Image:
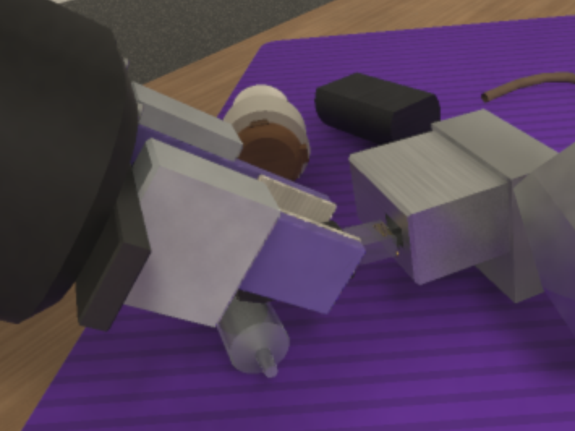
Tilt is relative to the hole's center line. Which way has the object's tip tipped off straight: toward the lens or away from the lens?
Away from the lens, by 4°.
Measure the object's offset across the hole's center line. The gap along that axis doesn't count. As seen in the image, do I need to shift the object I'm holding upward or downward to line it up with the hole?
upward
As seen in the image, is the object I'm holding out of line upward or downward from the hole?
downward
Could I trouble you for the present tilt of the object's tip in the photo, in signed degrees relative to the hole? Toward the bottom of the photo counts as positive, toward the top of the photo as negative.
+4°
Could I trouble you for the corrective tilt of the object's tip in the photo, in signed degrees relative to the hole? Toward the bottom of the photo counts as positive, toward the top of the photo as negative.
-4°
